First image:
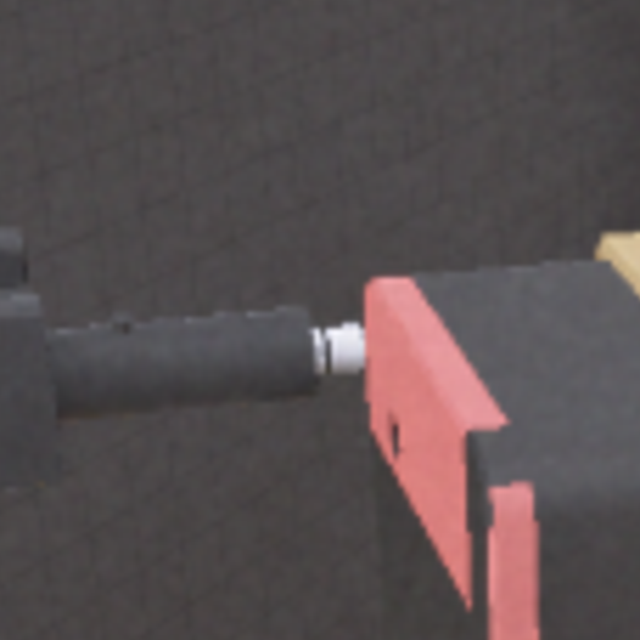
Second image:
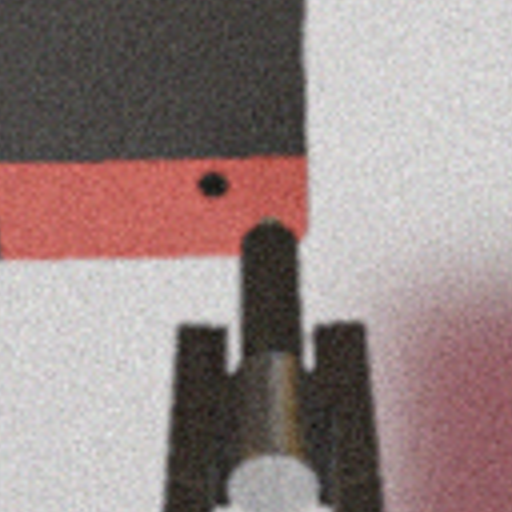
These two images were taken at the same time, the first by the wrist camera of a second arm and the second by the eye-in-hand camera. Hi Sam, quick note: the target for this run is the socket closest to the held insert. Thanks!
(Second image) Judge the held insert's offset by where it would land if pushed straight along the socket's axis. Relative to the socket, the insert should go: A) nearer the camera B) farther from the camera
A
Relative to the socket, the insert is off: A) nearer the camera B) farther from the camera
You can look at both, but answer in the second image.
B
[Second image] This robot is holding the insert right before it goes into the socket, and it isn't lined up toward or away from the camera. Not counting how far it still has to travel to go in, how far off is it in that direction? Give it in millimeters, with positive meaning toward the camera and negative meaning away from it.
-5 mm
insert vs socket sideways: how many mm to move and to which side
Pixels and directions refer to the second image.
7 mm, left
